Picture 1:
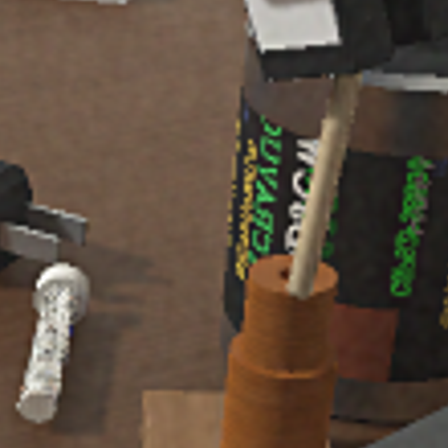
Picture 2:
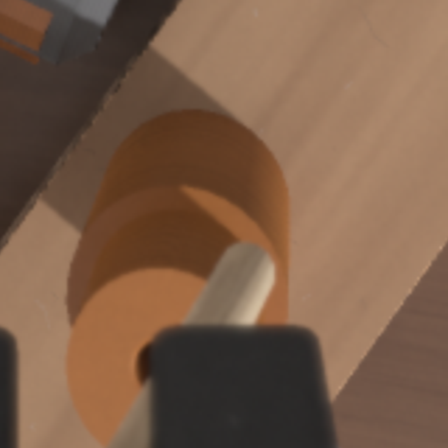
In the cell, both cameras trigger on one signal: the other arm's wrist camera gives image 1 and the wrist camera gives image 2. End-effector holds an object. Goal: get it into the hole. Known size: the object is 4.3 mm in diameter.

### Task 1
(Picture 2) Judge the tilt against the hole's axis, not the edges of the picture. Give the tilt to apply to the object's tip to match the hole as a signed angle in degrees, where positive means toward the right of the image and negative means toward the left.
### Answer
-9°
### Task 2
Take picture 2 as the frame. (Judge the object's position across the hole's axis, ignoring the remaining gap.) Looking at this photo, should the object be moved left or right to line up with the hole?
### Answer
It should be moved left.
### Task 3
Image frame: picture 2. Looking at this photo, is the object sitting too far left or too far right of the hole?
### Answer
It's sitting too far right.
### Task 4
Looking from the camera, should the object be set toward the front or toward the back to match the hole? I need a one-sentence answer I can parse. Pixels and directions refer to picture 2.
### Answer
It should be set toward the back.
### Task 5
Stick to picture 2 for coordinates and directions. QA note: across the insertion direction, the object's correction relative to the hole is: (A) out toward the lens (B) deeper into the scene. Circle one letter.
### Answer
B
